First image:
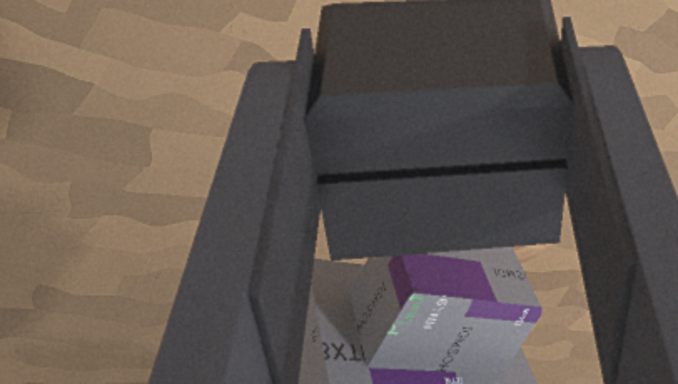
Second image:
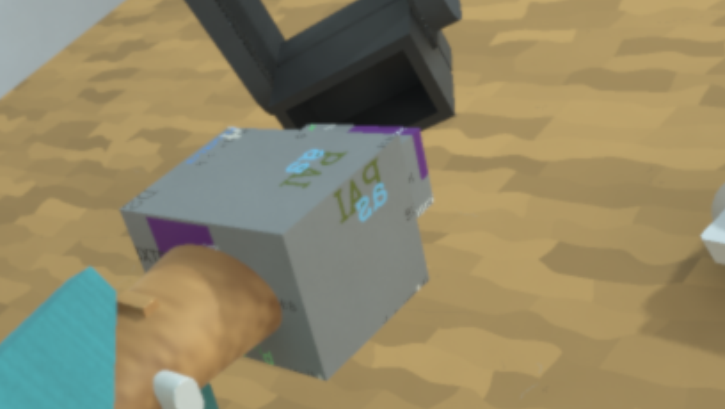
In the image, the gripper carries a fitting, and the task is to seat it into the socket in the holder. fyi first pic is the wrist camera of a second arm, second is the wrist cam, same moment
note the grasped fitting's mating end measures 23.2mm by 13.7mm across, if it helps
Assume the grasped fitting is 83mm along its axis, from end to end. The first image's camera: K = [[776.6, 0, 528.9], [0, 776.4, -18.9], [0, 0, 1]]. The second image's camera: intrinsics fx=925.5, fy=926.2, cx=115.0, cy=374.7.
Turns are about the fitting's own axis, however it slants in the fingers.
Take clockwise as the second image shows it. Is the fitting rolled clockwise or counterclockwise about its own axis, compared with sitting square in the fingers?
Clockwise
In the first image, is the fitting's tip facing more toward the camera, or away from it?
Toward
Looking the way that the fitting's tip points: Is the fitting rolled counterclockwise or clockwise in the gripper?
Clockwise
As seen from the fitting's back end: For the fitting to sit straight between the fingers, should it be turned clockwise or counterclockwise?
Counterclockwise
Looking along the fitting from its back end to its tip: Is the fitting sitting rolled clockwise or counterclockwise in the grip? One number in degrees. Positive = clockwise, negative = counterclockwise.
6
